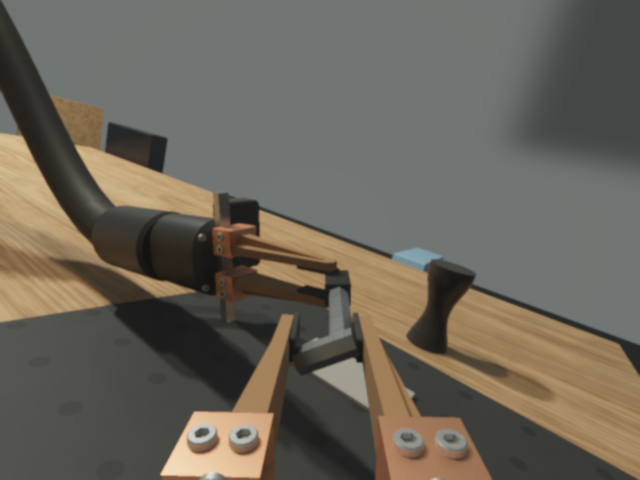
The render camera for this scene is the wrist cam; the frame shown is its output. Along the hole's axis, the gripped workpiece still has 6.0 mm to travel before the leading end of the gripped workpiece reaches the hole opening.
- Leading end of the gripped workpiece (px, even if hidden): [338, 295]
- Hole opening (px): [337, 295]
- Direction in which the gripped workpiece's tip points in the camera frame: [0.03, -0.23, 0.97]
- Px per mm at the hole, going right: 2.0
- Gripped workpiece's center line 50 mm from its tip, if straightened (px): [342, 347]
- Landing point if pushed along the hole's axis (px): [337, 291]
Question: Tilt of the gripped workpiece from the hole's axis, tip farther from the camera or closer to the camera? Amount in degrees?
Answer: 0.0 deg
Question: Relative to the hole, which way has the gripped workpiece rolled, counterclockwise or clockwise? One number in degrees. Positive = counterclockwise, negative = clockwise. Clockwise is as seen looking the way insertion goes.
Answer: +22.3
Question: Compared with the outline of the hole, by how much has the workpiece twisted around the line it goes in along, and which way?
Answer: Anticlockwise, 22.3°.
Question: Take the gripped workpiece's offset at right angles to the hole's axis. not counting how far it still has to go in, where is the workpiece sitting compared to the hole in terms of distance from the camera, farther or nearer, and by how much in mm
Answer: nearer, 2.0 mm
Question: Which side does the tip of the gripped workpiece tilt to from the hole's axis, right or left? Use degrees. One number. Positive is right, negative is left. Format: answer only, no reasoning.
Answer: 0.0
